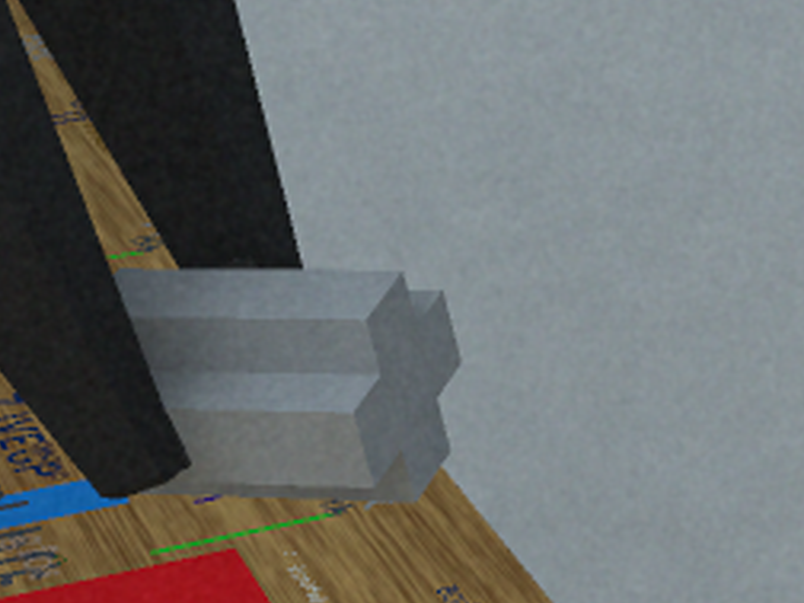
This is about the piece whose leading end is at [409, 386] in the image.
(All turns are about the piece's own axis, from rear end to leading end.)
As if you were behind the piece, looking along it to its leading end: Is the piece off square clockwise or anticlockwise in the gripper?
Clockwise
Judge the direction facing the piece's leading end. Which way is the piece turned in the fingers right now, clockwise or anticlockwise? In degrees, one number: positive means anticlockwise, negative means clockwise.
11
